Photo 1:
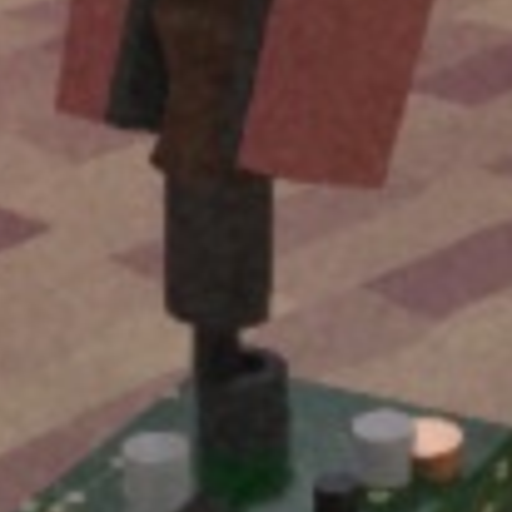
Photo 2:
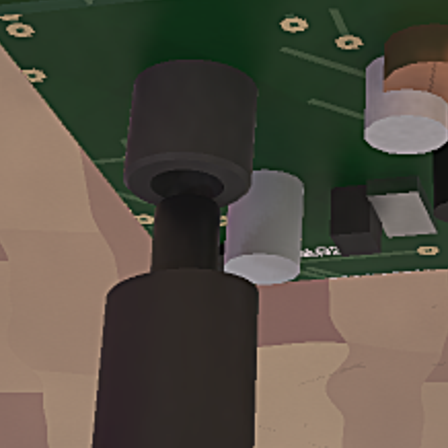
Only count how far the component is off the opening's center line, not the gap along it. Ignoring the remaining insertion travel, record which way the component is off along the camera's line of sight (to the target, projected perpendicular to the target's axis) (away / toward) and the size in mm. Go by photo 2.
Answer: Away, 3.3 mm
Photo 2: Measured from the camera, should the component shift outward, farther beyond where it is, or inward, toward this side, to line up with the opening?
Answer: Inward
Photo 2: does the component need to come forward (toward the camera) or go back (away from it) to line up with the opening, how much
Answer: forward, 3.3 mm
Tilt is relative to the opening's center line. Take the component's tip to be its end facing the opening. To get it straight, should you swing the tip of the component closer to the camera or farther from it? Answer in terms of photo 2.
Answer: closer
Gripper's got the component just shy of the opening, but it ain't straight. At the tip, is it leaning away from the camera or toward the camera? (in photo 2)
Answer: Away
